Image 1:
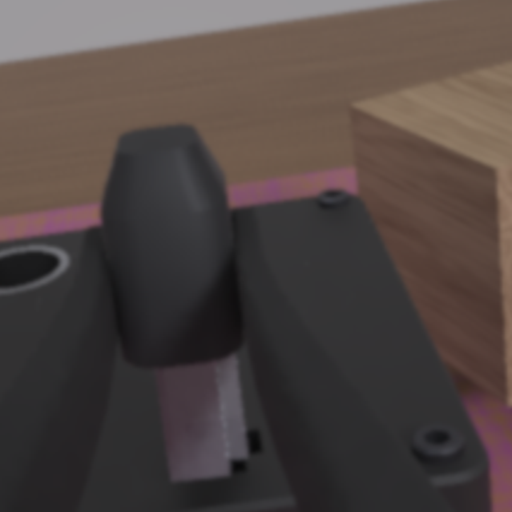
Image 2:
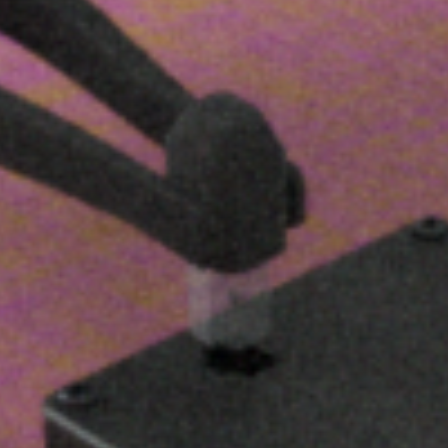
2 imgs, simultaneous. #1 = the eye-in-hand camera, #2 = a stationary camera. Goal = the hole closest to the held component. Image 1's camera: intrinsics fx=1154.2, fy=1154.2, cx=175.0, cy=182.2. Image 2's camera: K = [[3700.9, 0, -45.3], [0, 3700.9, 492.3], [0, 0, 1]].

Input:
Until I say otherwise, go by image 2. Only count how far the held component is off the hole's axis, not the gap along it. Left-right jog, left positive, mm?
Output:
-1.4 mm

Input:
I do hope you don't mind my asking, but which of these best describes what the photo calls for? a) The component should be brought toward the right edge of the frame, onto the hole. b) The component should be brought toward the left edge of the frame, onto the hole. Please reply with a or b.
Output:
a

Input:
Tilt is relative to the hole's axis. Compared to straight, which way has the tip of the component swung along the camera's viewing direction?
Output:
Away from the camera

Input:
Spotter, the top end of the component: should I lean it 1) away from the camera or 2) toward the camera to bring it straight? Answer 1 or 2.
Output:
1

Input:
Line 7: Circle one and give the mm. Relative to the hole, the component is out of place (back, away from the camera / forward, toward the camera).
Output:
Back, away from the camera, 4.4 mm

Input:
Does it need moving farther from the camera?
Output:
No.

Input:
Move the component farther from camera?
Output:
No
